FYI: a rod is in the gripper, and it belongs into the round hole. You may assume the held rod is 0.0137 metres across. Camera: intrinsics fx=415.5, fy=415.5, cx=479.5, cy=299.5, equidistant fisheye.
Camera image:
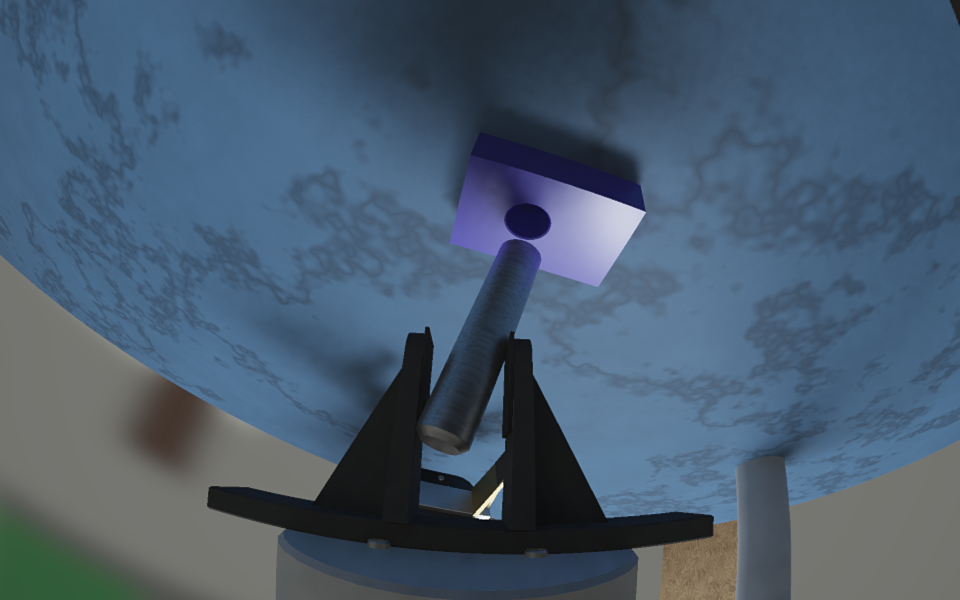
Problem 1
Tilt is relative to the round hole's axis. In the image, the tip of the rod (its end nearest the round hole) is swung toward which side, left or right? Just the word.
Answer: right
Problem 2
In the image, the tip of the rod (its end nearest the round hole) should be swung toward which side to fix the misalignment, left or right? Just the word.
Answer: left
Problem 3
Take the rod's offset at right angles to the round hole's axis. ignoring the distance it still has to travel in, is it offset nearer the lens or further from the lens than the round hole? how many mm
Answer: further from the lens, 4.9 mm
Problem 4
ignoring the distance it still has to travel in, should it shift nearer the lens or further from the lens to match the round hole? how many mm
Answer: nearer the lens, 4.9 mm
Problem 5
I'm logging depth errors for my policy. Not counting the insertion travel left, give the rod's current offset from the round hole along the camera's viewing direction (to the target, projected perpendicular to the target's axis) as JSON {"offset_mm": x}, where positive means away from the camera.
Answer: {"offset_mm": 4.9}
